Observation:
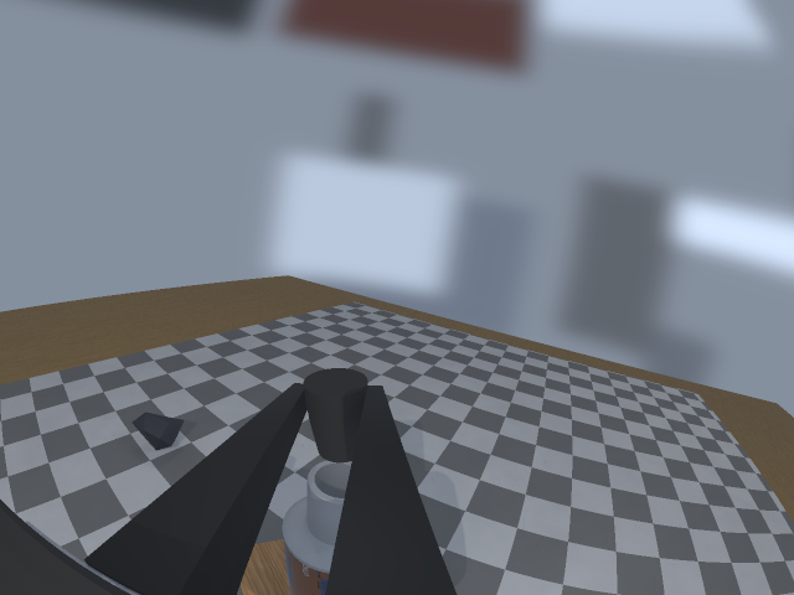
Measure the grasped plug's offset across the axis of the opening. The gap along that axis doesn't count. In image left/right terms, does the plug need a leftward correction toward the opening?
No

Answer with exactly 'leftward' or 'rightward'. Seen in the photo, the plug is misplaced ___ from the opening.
leftward

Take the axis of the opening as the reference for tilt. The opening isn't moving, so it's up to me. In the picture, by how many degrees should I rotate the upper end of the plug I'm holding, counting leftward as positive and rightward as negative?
-8.7°

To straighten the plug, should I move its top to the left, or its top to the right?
Top to the right

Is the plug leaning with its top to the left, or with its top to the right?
Top to the left
